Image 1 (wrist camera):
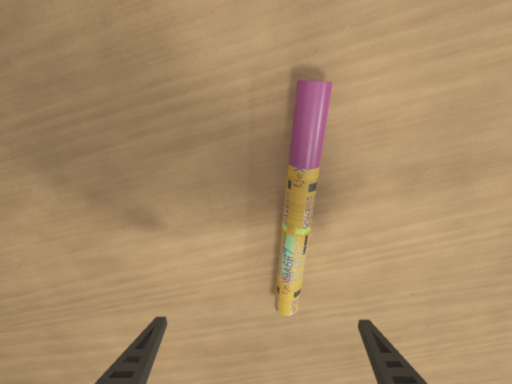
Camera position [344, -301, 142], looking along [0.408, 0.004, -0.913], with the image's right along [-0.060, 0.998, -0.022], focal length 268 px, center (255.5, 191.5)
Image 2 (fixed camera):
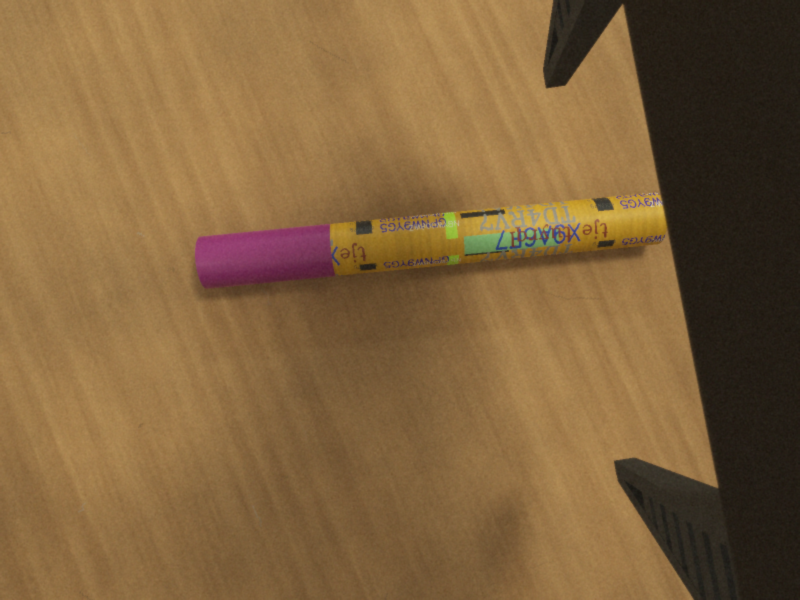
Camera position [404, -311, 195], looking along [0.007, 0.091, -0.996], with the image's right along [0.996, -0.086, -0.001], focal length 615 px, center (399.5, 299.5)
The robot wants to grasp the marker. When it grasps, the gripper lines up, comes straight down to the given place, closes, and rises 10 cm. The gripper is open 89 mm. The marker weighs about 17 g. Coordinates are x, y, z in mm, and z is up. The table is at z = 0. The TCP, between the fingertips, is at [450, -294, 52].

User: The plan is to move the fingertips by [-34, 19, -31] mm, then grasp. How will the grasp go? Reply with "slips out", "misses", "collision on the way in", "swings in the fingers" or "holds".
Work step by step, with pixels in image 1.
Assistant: Open fingertips: [217, 225] and [389, 226]
Their height above the table: 22 mm
Way in: clear.
Between the pads: nothing. They close 5 mm short of it.
Answer: misses

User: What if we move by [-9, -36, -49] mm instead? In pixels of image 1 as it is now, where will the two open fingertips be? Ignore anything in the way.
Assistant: [134, 240] and [277, 241]
